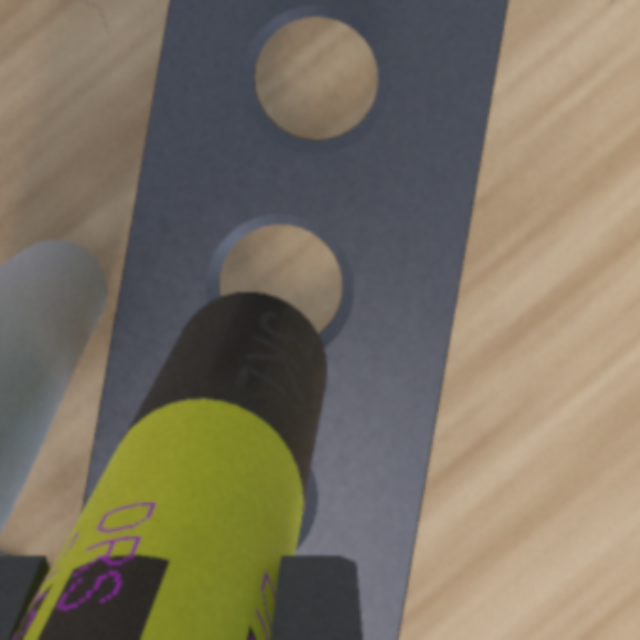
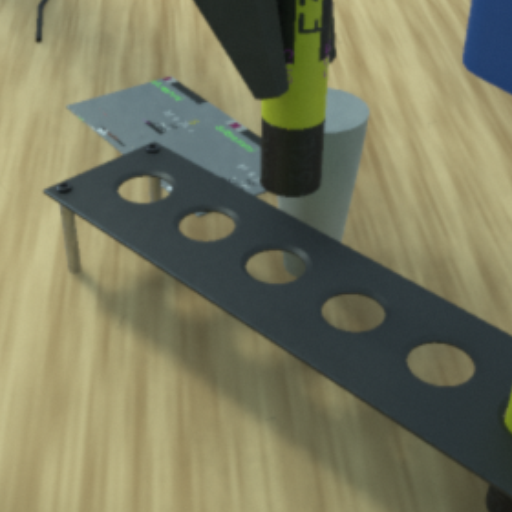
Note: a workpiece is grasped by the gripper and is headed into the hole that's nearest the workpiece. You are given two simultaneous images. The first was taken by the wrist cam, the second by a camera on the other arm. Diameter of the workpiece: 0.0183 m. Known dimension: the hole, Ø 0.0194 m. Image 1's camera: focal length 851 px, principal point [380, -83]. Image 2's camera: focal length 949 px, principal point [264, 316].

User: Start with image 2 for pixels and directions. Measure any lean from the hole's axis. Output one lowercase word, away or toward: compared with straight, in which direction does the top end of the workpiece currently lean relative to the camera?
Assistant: away
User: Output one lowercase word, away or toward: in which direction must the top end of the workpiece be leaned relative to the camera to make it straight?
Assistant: toward
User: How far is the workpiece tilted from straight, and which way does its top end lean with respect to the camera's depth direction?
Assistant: 2.1 degrees, top end away from the camera
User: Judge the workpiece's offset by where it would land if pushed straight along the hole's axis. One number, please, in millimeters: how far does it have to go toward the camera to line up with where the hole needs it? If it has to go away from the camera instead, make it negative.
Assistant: -3.2 mm
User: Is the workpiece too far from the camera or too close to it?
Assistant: Too close to the camera, by 3.2 mm.
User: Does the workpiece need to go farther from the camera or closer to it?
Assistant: Farther from the camera, by 3.2 mm.
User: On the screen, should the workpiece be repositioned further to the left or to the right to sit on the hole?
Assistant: It should be repositioned further to the left.
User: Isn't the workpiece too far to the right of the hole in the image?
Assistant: Yes
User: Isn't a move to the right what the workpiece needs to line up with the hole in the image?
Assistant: No
